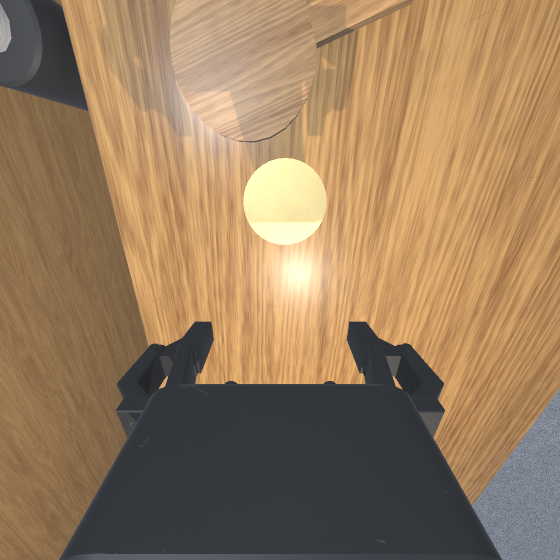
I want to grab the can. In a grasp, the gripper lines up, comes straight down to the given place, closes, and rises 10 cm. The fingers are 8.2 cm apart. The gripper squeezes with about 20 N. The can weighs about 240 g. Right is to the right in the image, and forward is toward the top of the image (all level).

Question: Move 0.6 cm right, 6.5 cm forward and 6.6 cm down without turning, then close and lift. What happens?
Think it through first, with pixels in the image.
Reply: Open fingertips: (232, 203) and (343, 203)
Their height above the table: 10.8 cm
Way in: clear.
The fingers overlap it by 2.6 cm from their tips.
Width at the pads: 5.3 cm
Once gripped, the pads press on it head-on.
Weight: about 240 g
Center of mass: (283, 193), 0.3 cm horizontally from the middle of where it's gripped
The pads can hold that.
Answer: It's held firmly, and lifts cleanly.

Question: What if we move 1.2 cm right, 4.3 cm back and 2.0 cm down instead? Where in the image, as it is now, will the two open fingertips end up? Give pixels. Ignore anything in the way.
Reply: (241, 360) and (349, 360)

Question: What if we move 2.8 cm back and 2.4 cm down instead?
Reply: (225, 341) and (335, 341)

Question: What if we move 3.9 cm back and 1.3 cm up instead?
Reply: (214, 393) and (345, 393)

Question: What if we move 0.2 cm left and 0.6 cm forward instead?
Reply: (208, 321) and (346, 321)

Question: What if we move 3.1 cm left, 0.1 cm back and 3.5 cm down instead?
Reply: (182, 302) and (293, 302)

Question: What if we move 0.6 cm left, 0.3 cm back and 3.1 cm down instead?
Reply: (215, 307) and (328, 307)

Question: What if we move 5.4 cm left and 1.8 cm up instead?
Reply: (103, 351) and (255, 351)

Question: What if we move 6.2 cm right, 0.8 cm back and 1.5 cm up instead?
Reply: (317, 357) and (462, 357)
